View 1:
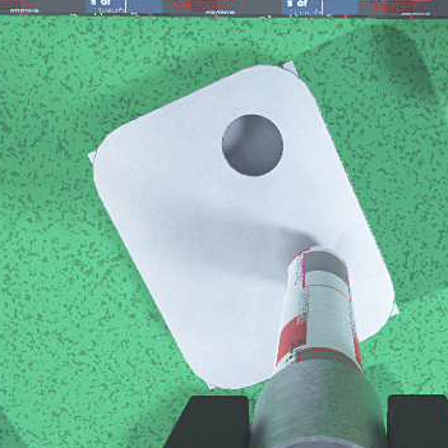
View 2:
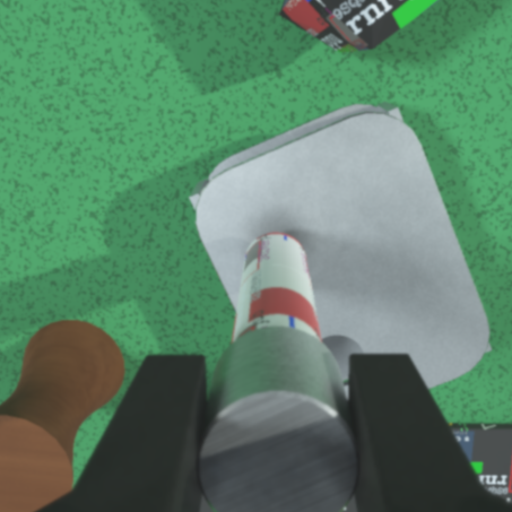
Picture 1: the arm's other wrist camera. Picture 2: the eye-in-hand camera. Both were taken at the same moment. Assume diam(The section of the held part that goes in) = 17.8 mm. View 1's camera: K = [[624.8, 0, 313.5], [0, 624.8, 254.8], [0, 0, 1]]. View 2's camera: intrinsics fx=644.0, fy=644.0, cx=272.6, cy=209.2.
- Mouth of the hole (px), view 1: [252, 145]
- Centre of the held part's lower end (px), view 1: [318, 275]
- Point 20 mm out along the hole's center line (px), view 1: [245, 151]
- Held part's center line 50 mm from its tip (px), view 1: [318, 351]
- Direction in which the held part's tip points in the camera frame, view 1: [0.01, -0.29, 0.96]
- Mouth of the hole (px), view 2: [336, 361]
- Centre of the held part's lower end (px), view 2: [275, 262]
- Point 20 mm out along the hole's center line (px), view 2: [342, 394]
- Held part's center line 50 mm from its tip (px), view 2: [276, 329]
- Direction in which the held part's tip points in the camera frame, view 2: [0.00, -0.20, 0.98]
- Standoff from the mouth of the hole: 10.8 mm
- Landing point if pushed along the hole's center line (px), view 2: [275, 251]
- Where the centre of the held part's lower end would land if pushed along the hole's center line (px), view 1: [317, 266]

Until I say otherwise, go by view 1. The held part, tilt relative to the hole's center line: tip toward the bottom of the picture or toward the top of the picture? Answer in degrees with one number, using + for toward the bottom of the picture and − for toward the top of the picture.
-3

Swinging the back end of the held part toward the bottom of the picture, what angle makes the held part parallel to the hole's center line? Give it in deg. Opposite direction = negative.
-3

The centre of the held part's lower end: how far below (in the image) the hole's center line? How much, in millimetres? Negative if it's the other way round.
36.5

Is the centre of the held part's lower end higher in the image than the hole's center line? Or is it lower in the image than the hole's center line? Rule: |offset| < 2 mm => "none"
Lower

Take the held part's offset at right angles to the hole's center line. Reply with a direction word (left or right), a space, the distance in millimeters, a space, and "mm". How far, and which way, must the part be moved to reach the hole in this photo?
left 19.2 mm

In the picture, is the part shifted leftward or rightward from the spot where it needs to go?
It's shifted rightward.

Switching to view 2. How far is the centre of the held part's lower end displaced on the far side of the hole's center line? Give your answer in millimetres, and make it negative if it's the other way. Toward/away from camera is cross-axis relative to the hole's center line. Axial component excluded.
-38.6

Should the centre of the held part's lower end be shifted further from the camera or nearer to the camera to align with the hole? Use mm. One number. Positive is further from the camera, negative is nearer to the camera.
38.6
